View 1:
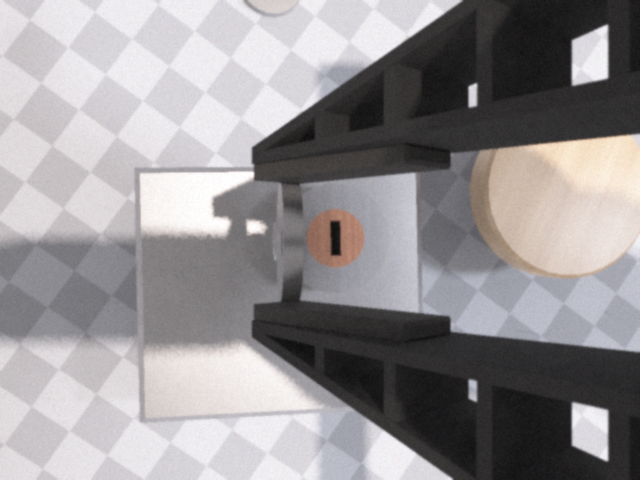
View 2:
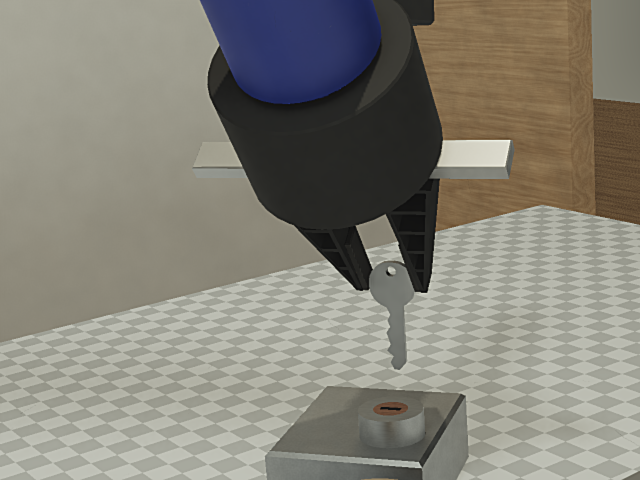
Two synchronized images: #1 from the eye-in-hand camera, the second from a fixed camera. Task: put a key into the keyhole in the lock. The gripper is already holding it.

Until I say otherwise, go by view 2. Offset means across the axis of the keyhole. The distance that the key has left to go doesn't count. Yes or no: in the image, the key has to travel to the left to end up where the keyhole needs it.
Yes
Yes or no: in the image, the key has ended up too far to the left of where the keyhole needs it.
No
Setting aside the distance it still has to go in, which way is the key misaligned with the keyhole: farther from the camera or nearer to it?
Farther
